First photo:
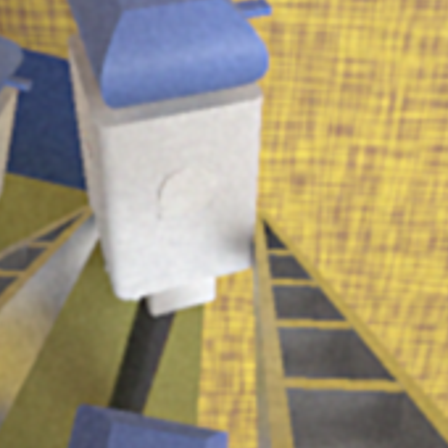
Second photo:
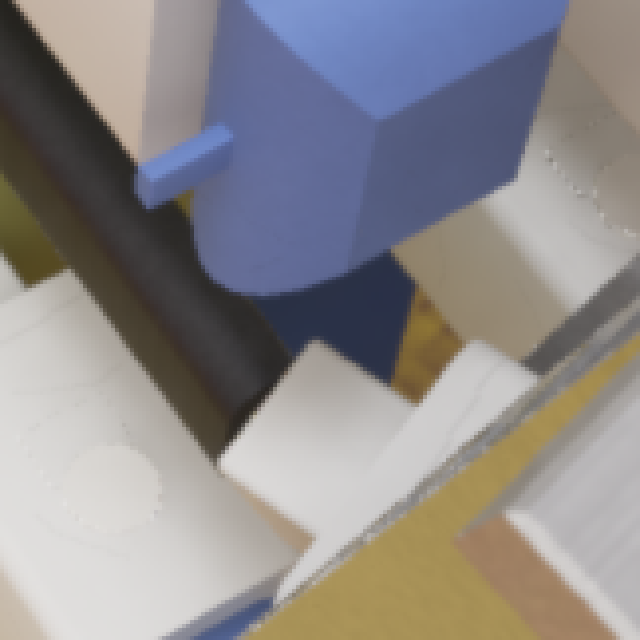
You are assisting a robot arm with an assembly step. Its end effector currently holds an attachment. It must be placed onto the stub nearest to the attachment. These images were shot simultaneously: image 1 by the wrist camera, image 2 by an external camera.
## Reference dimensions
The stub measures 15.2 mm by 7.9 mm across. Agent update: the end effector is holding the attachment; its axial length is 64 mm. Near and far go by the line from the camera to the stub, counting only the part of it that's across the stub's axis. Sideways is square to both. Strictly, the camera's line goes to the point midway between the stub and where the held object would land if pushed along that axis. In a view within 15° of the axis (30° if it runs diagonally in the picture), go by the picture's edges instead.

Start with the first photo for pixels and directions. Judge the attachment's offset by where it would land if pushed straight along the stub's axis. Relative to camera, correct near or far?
Far

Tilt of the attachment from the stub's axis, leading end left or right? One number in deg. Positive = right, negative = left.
13.4

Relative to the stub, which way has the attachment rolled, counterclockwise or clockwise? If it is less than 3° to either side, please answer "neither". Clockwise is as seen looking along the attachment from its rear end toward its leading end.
Counterclockwise

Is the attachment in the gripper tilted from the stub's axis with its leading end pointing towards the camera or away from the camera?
Away

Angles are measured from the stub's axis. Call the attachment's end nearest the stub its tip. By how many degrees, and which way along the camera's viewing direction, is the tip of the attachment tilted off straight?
11.4° away from the camera

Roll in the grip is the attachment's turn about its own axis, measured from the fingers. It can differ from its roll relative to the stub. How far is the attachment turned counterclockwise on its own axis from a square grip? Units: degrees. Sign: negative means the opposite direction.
20.8
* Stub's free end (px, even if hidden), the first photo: (167, 271)
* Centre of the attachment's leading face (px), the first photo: (170, 270)
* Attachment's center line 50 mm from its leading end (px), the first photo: (159, 59)
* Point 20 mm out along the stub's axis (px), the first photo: (191, 194)
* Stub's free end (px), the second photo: (264, 426)
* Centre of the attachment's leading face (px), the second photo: (296, 439)
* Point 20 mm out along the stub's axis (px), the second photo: (410, 623)
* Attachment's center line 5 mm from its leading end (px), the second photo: (345, 474)
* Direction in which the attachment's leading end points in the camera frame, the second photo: [-0.69, -0.50, 0.53]
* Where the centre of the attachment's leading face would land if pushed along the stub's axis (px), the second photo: (269, 403)
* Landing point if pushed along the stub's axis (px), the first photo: (165, 284)
